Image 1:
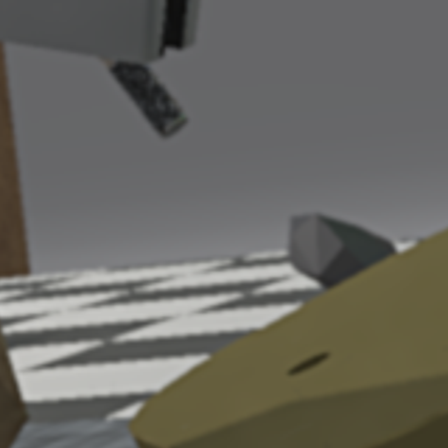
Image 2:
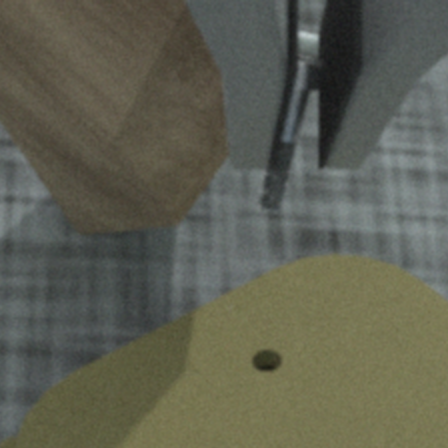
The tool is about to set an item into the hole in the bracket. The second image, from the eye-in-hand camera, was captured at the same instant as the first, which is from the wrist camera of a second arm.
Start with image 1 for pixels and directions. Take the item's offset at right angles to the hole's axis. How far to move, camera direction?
0.6 mm toward the camera.
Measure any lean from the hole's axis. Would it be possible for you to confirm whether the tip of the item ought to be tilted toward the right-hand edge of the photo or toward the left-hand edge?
It ought to be tilted toward the left-hand edge.
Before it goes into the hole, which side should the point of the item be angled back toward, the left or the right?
It should be angled back toward the left.
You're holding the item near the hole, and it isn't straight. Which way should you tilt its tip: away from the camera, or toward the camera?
away
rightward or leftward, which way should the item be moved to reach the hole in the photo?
rightward
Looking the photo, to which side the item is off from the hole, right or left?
Left
